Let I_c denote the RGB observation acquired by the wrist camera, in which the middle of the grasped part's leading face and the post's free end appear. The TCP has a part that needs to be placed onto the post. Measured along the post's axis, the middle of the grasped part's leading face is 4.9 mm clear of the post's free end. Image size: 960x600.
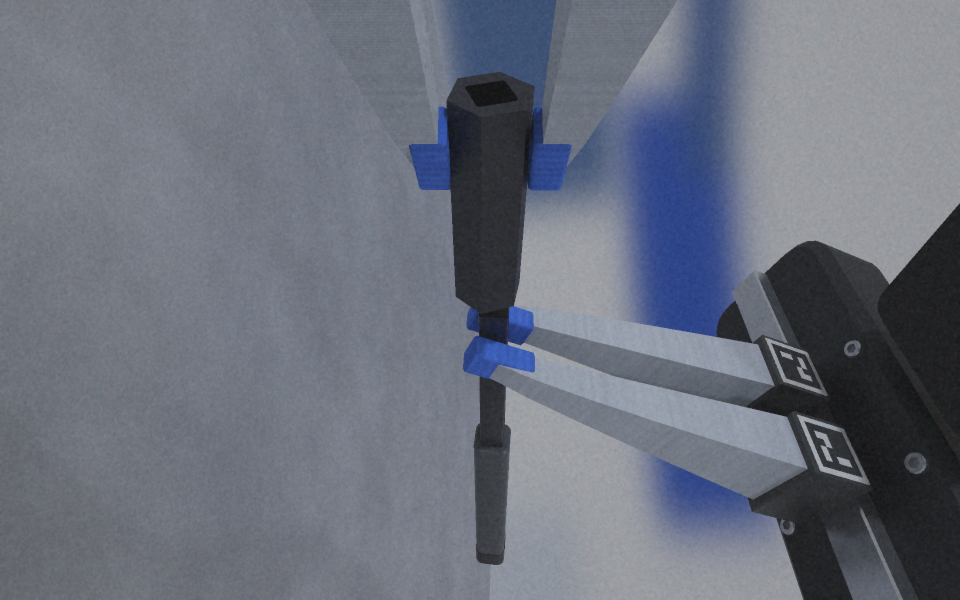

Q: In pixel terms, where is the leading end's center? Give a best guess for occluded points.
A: [487, 289]
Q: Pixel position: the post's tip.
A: [494, 307]
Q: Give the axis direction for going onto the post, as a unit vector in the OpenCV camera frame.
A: [0.01, 0.72, 0.69]
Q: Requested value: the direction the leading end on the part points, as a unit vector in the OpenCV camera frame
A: [0.00, 0.67, 0.75]
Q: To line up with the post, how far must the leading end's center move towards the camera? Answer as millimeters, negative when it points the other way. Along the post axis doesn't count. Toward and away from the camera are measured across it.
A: 0.4
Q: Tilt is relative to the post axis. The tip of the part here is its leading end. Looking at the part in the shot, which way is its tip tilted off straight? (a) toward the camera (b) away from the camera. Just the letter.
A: b
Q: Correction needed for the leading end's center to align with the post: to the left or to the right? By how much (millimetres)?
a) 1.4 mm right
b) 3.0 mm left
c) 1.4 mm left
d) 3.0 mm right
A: a
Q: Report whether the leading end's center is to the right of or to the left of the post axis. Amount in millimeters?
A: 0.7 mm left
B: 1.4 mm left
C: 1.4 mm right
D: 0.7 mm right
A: B
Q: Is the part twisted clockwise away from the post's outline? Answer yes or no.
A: No
